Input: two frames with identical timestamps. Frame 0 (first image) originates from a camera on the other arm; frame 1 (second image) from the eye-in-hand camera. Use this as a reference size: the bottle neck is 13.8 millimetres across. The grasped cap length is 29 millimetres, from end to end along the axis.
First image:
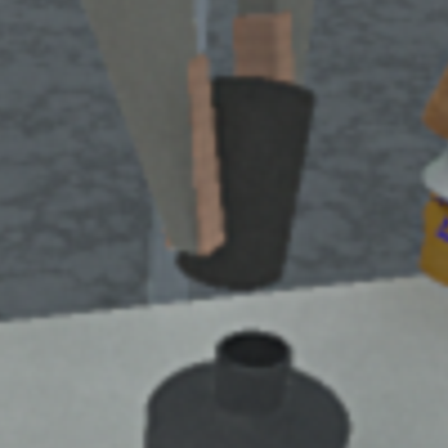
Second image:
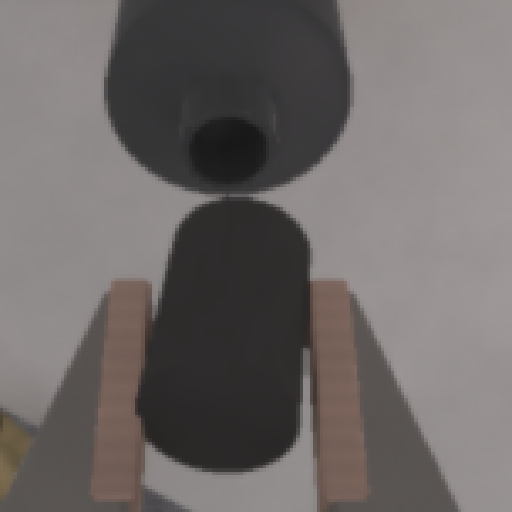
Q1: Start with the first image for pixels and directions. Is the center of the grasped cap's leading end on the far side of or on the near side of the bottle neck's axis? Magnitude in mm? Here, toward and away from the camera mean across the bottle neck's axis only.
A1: far side, 1.2 mm
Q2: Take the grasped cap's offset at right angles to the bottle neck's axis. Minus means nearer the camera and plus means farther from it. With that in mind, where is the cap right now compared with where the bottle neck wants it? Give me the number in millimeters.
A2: +1.2 mm
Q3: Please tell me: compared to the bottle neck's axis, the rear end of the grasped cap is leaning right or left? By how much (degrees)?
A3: right, 3°
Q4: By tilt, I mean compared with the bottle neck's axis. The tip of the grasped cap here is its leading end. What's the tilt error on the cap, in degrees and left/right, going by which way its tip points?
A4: 3° left
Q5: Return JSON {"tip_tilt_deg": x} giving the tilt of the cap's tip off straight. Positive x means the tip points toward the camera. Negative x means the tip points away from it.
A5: {"tip_tilt_deg": 5}
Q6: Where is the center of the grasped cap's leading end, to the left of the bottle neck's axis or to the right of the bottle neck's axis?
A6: left
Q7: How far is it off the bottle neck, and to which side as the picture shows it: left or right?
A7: 5.9 mm to the left
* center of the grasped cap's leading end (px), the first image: (229, 267)
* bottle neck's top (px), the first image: (254, 349)
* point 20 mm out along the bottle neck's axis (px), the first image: (267, 247)
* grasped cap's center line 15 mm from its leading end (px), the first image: (242, 181)
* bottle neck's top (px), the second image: (228, 150)
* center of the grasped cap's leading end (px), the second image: (241, 250)
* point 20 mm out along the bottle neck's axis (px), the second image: (228, 240)
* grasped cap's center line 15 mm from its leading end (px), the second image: (230, 330)
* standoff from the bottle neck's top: 15.1 mm
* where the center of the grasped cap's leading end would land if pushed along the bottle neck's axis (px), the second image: (240, 183)
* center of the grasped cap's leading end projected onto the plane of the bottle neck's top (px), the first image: (221, 343)
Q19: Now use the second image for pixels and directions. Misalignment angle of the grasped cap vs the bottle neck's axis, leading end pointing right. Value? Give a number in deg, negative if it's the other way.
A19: 6
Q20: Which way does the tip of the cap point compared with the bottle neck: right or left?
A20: Right
